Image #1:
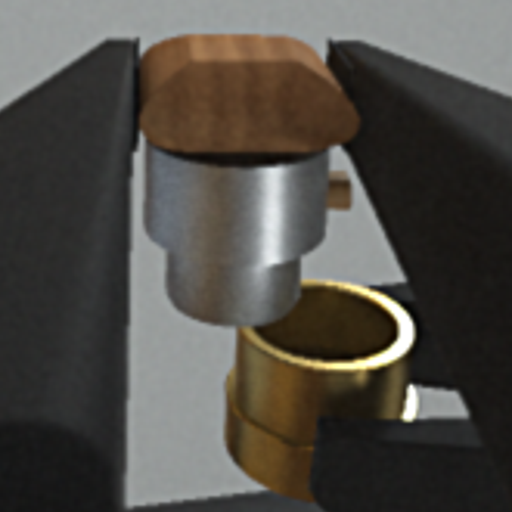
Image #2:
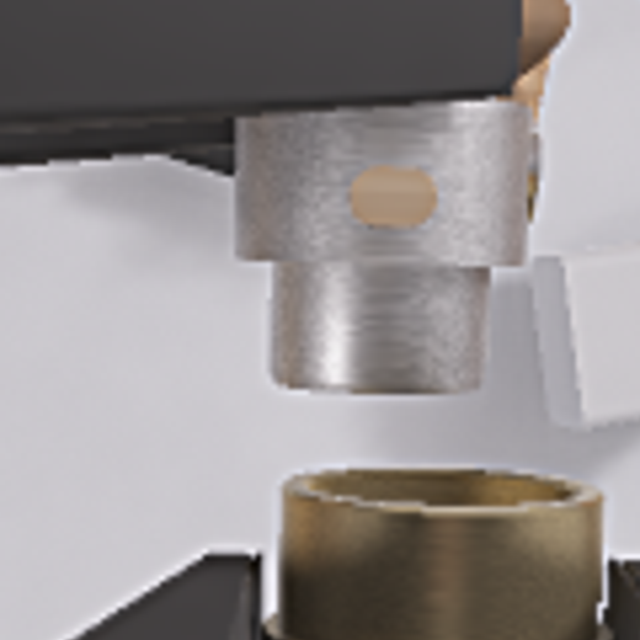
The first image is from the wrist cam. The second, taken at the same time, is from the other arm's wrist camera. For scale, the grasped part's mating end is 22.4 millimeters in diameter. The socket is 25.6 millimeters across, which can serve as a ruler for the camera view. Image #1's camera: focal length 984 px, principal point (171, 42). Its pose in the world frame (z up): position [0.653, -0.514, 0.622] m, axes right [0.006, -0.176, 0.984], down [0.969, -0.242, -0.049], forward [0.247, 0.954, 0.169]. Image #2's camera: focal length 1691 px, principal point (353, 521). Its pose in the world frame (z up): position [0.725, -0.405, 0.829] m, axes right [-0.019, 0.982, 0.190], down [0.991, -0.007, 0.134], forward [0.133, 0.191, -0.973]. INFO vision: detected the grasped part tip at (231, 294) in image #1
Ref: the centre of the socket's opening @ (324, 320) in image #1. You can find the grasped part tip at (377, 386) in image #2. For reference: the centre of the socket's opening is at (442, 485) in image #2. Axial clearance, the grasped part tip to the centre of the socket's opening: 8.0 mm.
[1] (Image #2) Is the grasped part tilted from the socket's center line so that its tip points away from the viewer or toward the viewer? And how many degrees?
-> 0 degrees
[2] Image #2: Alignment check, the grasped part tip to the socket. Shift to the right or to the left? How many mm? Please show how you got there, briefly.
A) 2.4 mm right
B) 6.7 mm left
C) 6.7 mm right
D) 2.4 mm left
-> Tip at (377, 386), socket at (442, 485)
Gap along the axis ≈ 8.0 mm
Pushed straight in, it lands at (375, 463)
Its miss has a component of 67.2 px to the left
Scale that way ≈ 10.04 px/mm
Offset = 67.2 / 10.04 = 6.7 mm
Answer: C
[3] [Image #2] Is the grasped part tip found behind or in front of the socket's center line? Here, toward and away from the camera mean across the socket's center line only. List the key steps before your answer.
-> Image #2: tip at (377, 386), socket at (442, 485)
Image #1: tip at (231, 294), socket at (324, 320)
Let g be the gap along the axis, d the offset away from image #2's camera, and s the offset to the right in image #2
s ≈ -6.7 mm
In image #2 it looks 10.1 mm out along the axis: 0.99 g + 0.13 d = 10.1
In image #1 it looks -15.4 mm across the axis (right is positive): -0.99 d - 0.13 s = -15.4
Solving: g = 8.0 mm, d = 16.4 mm
Answer: behind
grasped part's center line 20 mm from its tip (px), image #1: (235, 182)
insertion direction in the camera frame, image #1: [-0.02, 0.97, 0.24]
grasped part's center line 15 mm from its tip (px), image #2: (381, 239)
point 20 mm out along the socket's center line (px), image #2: (449, 272)
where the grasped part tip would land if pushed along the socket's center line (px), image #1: (230, 337)
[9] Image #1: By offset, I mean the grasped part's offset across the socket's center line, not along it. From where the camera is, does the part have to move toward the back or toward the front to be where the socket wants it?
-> back
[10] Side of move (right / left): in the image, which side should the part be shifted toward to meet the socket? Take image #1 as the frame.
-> Right
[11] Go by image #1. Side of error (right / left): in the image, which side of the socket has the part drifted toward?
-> Left
